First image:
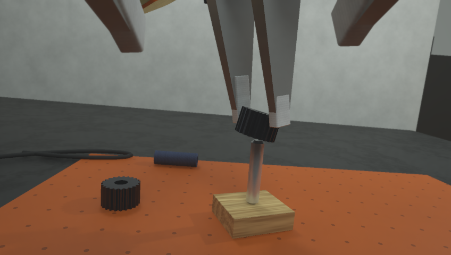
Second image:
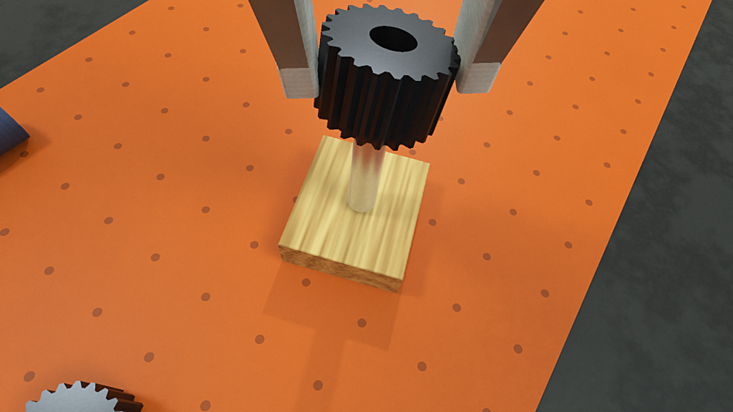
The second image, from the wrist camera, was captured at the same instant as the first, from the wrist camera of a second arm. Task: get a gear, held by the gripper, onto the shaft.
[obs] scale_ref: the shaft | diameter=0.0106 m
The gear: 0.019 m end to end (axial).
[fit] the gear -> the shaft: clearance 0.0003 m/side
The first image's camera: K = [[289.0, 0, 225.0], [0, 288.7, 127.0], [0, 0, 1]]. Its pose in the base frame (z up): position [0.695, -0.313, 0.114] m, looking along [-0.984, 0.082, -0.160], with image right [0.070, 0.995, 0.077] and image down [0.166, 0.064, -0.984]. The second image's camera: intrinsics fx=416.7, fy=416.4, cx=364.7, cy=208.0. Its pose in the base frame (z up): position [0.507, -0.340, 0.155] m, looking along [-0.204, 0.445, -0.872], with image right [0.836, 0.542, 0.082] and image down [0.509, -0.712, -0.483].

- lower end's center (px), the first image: [254, 135]
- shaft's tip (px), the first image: [258, 140]
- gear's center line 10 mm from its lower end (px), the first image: [258, 123]
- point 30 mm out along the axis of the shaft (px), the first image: [261, 102]
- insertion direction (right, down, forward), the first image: [-0.08, 0.98, 0.16]
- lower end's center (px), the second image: [376, 108]
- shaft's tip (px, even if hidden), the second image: [375, 106]
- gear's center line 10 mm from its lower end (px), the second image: [384, 74]
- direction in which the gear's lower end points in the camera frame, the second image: [-0.19, 0.64, 0.75]
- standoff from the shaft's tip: 3.8 mm
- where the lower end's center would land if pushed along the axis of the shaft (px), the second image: [374, 117]
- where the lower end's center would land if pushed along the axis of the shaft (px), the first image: [253, 140]
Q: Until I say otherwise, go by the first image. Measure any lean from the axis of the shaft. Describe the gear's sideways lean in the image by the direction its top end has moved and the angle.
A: Right, 12°
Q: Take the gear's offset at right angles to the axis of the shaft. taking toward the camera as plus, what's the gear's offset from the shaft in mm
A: +2.6 mm
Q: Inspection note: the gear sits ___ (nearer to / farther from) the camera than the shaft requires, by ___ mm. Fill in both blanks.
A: Nearer to, 2.6 mm
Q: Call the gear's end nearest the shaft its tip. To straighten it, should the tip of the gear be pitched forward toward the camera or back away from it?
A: The tip should be pitched back away from the camera.
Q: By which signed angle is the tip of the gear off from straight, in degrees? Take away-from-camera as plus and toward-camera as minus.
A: -3°
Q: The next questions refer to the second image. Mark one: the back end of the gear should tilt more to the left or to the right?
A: left
